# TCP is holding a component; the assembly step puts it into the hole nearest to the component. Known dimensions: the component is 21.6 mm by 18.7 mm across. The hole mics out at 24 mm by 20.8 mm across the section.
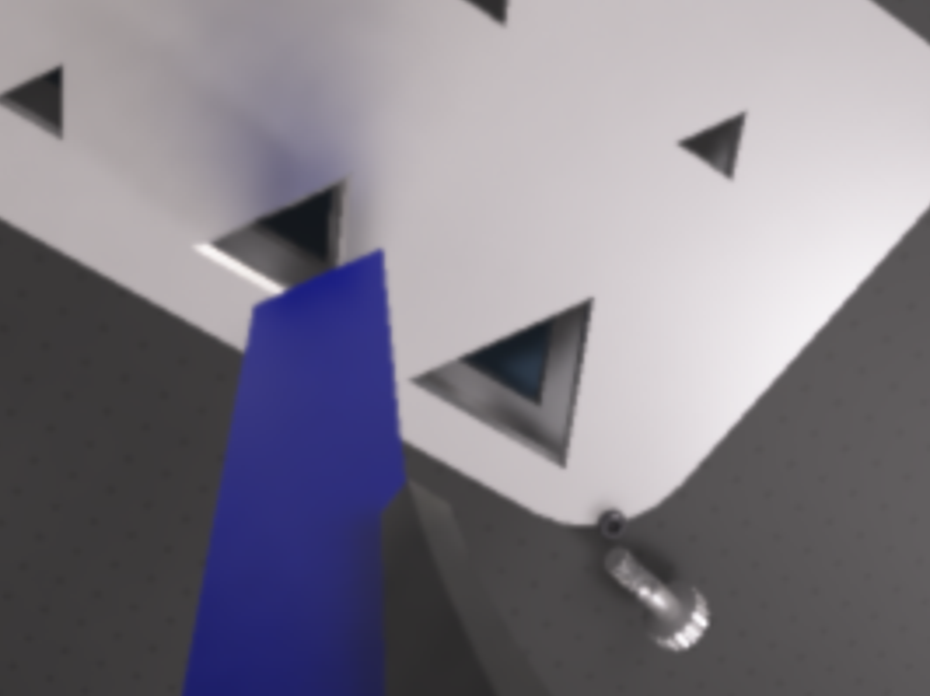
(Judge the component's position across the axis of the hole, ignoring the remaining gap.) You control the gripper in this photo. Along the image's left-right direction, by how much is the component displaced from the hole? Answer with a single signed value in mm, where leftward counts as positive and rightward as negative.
-5.3 mm

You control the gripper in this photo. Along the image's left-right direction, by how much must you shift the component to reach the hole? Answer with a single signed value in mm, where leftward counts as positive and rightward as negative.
+5.3 mm

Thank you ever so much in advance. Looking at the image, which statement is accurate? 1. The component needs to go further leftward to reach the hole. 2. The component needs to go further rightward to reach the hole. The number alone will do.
1

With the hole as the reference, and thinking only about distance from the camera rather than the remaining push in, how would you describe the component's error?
Further from the camera than the target

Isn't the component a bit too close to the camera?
No

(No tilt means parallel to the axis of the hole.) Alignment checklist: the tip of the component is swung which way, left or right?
right

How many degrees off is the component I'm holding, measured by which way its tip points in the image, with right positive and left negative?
3°

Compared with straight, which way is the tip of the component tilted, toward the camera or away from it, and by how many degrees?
Away from the camera, 5°

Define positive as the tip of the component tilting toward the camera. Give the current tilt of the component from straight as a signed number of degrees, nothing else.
-5

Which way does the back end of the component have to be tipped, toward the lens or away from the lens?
Away from the lens
